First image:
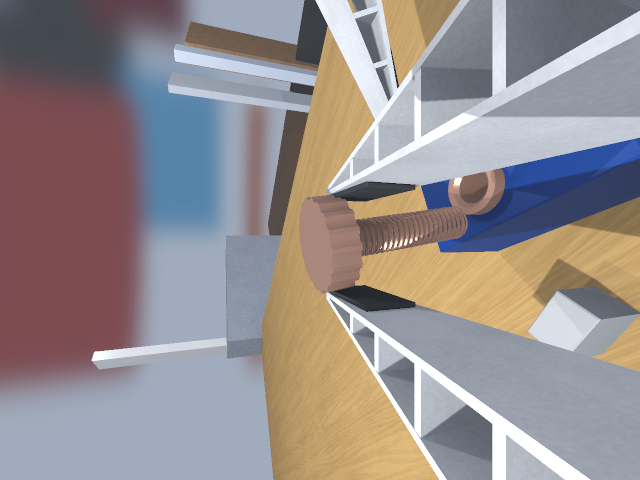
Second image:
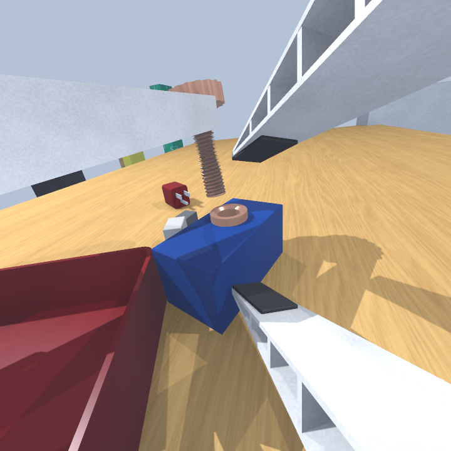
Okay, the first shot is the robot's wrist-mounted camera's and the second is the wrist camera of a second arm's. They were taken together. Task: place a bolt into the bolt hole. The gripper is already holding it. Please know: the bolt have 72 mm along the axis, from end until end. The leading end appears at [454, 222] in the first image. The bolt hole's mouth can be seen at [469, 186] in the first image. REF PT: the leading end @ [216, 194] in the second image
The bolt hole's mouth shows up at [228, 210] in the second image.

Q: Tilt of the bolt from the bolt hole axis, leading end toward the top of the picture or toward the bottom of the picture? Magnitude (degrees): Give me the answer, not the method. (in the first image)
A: Up, 8.0 degrees

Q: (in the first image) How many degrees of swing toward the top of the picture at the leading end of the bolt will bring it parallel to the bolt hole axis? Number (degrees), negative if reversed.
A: -8.0

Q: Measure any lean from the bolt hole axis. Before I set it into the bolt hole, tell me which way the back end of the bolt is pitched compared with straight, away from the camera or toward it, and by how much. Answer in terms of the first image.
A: Toward the camera by 1.7°

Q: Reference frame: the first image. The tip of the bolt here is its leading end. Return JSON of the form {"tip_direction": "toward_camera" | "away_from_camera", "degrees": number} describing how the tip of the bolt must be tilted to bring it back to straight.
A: {"tip_direction": "toward_camera", "degrees": 1.7}

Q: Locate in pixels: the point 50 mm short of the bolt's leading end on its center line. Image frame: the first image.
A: [362, 237]

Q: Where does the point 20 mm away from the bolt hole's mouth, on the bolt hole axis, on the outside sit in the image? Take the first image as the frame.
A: [435, 184]

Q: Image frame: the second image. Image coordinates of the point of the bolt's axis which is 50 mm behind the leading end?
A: [201, 125]

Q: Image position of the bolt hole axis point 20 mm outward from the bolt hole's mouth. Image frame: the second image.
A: [225, 183]

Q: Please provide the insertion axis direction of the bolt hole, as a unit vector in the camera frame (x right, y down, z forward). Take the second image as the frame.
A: [0.12, 0.90, 0.42]

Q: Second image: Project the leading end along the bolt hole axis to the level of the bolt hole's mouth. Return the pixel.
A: [217, 204]

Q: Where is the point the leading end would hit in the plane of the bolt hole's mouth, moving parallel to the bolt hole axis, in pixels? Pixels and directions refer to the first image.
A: [467, 222]

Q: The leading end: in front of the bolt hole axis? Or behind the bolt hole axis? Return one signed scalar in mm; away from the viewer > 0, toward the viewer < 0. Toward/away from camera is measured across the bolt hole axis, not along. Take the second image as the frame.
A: 15.8

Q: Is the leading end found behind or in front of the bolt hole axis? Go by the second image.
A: Behind
